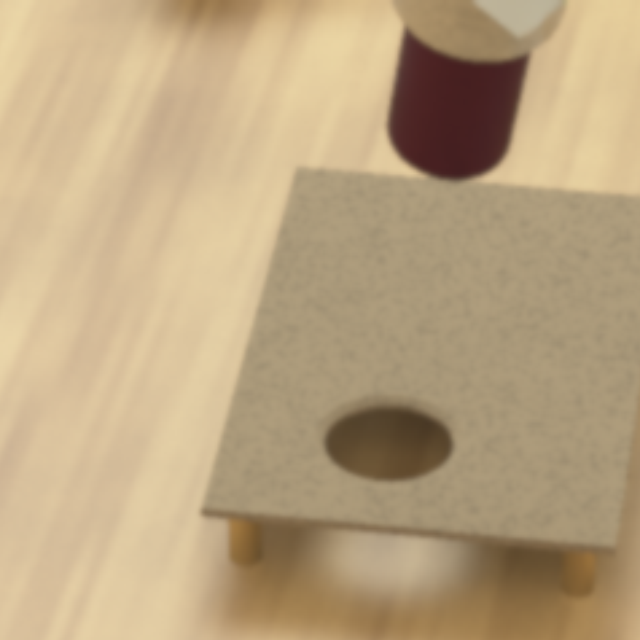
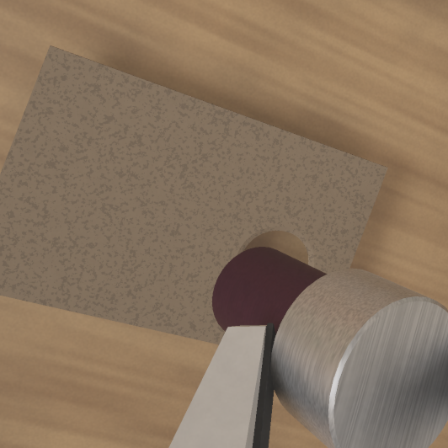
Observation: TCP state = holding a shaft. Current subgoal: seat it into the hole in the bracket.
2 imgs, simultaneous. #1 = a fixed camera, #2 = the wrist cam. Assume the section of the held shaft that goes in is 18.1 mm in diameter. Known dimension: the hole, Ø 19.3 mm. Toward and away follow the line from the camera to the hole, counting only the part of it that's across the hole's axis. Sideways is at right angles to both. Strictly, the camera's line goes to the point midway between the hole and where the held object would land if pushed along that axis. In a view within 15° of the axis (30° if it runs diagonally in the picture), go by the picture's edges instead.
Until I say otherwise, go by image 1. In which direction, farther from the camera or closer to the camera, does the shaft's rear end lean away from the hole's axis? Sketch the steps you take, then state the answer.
If it were straight, the shaft would be seen about 58° from end-on
It's seen about 40° from end-on
Its rear end leans 58 - 40 = 18° closer to the camera, so its tip points farther from the camera
Final answer: Closer
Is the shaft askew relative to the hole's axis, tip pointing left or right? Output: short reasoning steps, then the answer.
Tip at (447, 139)
20 mm back along its center line: (466, 46)
If it were straight, that would be at (450, 15)
The difference has a component of 16.1 px right
At about 7.19 px/mm, that's 16.1 / 7.19 = 2.2 mm
Its rear end leans asin(2.2 / 20) = 6° that way, so its tip points left
Final answer: Left
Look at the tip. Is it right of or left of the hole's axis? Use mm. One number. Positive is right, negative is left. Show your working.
Tip at (447, 139), hole at (389, 438)
Gap along the axis ≈ 42.3 mm
Pushed straight in, it lands at (440, 383)
Its miss has a component of 50.3 px right
Scale that way ≈ 6.69 px/mm
Offset = 50.3 / 6.69 = 7.5 mm
Final answer: +7.5
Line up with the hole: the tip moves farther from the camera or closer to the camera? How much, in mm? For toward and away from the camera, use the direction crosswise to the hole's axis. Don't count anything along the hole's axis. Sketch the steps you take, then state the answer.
Image 1: tip at (447, 139), hole at (389, 438)
Image 2: tip at (251, 289), hole at (275, 265)
Let g be the gap along the axis, d the offset away from image 1's camera, and s the offset to the right in image 1
s ≈ 7.5 mm
In image 1 it looks 42.4 mm out along the axis: 0.81 g + 0.59 d = 42.4
In image 2 it looks 1.9 mm out along the axis: 0.37 g - 0.58 d - 0.72 s = 1.9
Solving: g = 42.0 mm, d = 14.2 mm
Final answer: Closer, 14.2 mm
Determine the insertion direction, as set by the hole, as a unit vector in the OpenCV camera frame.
[-0.01, 0.71, 0.70]
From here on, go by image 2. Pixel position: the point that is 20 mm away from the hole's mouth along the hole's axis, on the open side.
(288, 292)
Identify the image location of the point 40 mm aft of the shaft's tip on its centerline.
(373, 366)
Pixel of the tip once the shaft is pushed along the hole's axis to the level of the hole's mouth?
(230, 230)
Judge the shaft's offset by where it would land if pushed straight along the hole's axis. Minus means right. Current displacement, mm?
7.0 mm
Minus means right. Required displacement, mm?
-7.0 mm
